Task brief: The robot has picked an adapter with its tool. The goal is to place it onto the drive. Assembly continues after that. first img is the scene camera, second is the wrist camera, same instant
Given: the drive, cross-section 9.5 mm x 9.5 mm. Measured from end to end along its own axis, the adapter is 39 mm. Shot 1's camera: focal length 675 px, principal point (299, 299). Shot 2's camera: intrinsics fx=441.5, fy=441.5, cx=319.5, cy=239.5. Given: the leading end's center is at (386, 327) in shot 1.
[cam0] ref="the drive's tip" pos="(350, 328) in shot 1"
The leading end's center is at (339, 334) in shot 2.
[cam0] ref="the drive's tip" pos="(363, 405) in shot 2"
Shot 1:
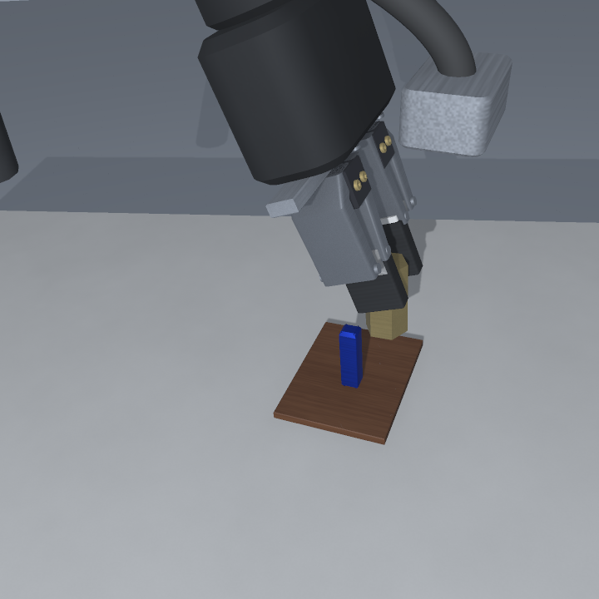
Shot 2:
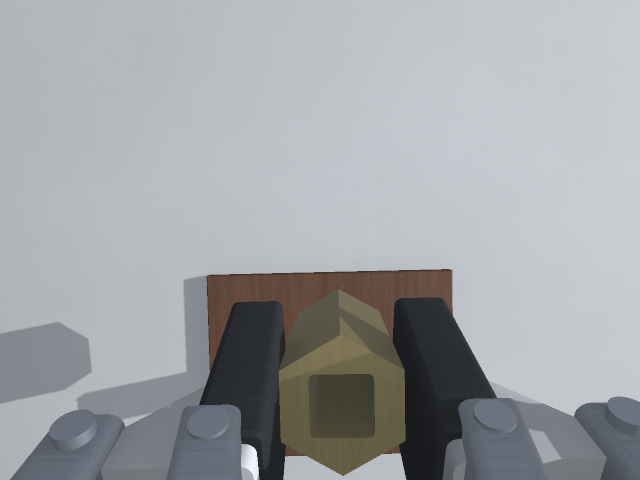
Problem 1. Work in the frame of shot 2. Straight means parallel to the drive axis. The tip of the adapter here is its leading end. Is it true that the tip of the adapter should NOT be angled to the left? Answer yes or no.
no
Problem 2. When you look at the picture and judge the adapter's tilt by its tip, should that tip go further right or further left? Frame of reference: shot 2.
The tip should go further left.
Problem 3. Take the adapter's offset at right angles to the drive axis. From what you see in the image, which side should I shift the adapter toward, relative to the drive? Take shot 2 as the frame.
The right
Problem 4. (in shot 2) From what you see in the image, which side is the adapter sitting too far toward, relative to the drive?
The left
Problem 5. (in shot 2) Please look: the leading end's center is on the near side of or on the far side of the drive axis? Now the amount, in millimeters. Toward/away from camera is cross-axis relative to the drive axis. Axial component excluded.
near side, 18.6 mm
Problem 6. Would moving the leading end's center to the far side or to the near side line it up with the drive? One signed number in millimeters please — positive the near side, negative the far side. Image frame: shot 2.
-18.6
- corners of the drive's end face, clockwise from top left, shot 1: (345, 322), (359, 325), (354, 334), (340, 332)
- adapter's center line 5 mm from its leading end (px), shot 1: (386, 319)
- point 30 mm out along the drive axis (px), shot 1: (348, 281)
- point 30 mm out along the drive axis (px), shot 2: (380, 477)
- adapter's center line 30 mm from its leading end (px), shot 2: (340, 382)
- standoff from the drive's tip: 0.6 mm
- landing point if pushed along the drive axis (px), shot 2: (339, 333)
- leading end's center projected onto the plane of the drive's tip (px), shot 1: (386, 328)
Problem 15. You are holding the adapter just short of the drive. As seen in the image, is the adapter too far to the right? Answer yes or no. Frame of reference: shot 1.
Yes
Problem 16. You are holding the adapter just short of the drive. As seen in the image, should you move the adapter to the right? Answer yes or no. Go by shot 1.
No
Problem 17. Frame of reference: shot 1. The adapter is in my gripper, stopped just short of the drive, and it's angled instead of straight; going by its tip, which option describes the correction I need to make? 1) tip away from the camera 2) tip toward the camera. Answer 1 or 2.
1
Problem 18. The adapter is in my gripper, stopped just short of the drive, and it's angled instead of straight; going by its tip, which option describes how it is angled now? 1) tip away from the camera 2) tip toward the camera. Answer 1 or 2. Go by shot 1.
2
